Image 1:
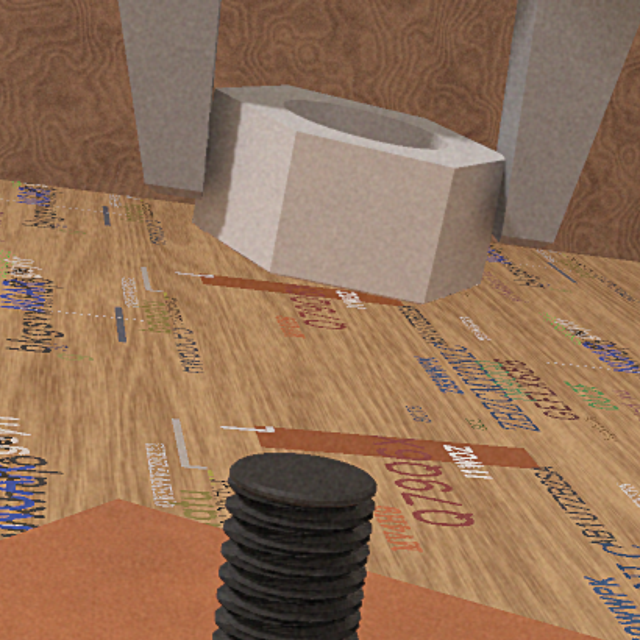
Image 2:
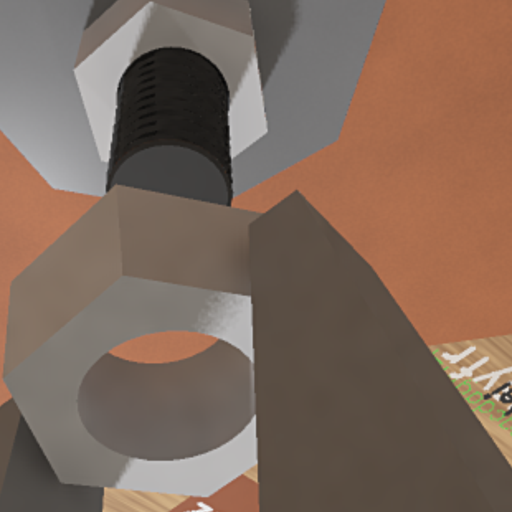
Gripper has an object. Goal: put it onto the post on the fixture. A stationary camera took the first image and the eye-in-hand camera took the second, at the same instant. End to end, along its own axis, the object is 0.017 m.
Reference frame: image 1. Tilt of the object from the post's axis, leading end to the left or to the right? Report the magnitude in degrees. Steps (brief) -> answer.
Leading end at (339, 256)
10 mm back along its center line: (355, 179)
If it were straight, that would be at (348, 177)
The difference has a component of 6.8 px to the right
At about 8.12 px/mm, that's 6.8 / 8.12 = 0.8 mm
Its back end leans asin(0.8 / 10) = 5° that way, so its leading end points to the left
Answer: 5° left
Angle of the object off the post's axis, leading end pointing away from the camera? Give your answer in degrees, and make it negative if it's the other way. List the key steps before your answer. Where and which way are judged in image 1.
Leading end at (339, 256)
10 mm back along its center line: (355, 179)
If it were straight, that would be at (348, 177)
The difference has a component of 0.7 px nearer to the camera
At about 0.99 px/mm, that's 0.7 / 0.99 = 0.7 mm
Its back end leans asin(0.7 / 10) = 4° that way, so its leading end points further from the camera
Answer: +4
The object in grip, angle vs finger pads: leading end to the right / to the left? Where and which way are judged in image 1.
Left
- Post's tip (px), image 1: (304, 473)
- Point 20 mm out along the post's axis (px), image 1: (321, 324)
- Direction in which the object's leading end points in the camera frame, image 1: [-0.26, 0.89, 0.36]
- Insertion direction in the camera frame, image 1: [-0.17, 0.93, 0.31]
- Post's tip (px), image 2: (168, 198)
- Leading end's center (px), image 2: (158, 303)
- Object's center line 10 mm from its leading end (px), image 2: (165, 357)
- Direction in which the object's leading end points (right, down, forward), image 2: [-0.12, -0.66, 0.75]
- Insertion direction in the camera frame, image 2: [-0.01, -0.66, 0.75]
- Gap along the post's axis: 28.6 mm
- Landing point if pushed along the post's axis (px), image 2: (165, 183)
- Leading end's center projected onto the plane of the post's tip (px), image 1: (314, 469)
